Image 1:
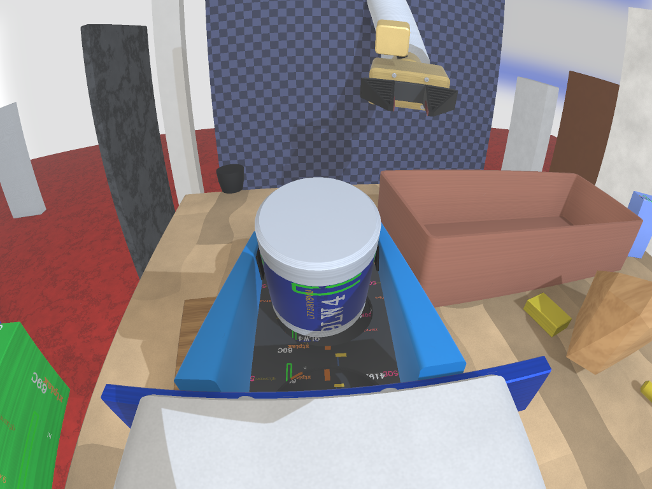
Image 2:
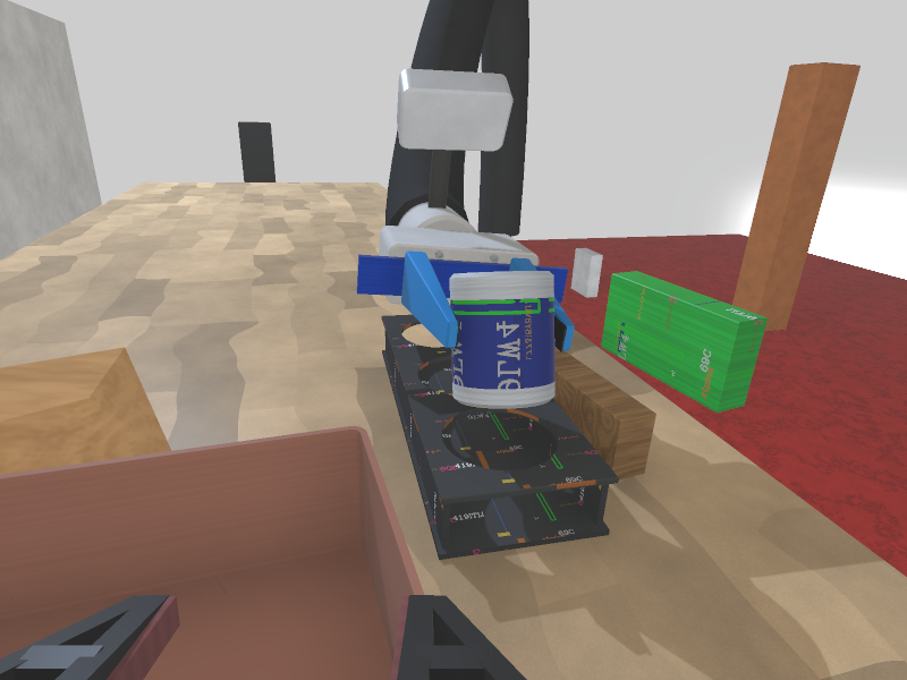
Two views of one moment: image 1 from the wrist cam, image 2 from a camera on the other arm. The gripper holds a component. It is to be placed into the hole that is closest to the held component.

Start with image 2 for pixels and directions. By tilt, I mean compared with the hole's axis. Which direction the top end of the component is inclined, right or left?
It is inclined to the left.
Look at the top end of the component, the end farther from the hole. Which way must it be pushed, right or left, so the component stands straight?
Right
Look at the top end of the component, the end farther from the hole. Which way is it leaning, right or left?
Left
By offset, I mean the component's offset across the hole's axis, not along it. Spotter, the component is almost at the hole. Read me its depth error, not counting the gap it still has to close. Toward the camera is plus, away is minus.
-7.6 mm
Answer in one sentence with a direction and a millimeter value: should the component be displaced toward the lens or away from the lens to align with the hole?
It should be displaced 7.6 mm toward the lens.
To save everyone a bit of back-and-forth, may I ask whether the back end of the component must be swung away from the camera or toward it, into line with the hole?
Toward
